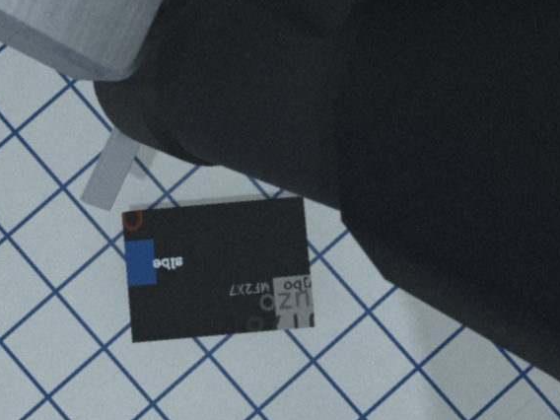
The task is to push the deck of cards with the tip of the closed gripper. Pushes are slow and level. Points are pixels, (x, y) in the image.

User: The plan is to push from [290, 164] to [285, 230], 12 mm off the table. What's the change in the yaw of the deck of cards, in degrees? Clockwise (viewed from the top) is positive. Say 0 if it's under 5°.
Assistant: 22
